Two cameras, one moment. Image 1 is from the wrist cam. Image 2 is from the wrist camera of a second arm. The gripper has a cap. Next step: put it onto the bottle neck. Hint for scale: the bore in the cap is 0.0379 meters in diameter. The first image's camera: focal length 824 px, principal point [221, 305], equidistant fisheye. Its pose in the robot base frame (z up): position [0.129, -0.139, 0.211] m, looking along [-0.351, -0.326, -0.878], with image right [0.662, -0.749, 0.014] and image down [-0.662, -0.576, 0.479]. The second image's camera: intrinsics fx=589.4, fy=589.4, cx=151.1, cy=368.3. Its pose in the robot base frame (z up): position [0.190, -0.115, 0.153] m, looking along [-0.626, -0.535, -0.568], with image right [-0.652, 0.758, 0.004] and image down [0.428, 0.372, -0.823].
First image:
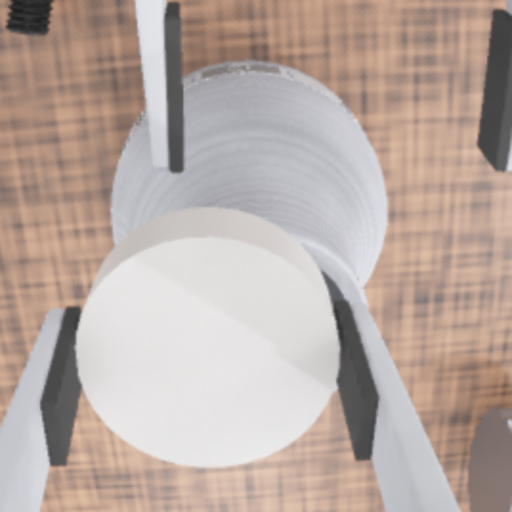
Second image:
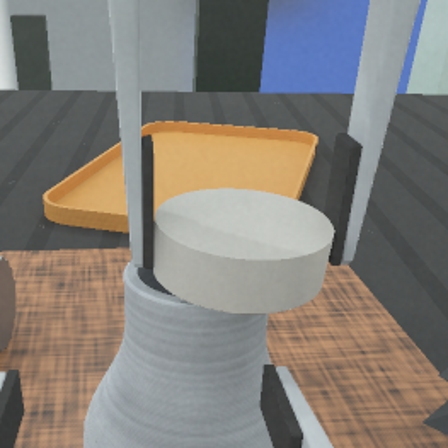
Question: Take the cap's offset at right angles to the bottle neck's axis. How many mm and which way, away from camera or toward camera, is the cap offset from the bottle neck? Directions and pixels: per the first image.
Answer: 3.3 mm toward the camera.
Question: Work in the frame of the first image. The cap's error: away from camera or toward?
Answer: Toward the camera.
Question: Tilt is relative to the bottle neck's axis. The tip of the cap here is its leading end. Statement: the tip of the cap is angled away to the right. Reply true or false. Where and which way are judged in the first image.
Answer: true
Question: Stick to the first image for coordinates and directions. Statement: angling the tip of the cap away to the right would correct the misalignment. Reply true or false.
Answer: false
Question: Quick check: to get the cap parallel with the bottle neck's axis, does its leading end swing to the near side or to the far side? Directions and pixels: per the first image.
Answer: near side
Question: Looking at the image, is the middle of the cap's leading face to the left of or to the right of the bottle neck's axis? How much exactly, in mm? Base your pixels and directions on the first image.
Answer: 8.9 mm left
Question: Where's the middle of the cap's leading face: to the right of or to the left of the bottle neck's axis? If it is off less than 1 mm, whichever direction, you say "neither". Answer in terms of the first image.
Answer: left
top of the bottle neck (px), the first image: [263, 332]
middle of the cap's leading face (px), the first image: [209, 322]
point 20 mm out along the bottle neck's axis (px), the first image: [270, 400]
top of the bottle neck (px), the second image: [198, 270]
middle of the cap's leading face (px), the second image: [236, 270]
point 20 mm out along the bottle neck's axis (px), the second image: [202, 189]
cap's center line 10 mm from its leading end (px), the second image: [241, 232]
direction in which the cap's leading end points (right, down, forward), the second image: [-0.04, 0.80, 0.60]
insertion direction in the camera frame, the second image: [0.00, 0.82, 0.57]
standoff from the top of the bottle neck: 1.1 mm
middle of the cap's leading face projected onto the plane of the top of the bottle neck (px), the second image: [236, 275]
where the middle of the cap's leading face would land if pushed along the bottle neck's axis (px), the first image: [209, 318]
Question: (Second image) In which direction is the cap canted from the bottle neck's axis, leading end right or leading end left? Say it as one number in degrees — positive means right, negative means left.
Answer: -2
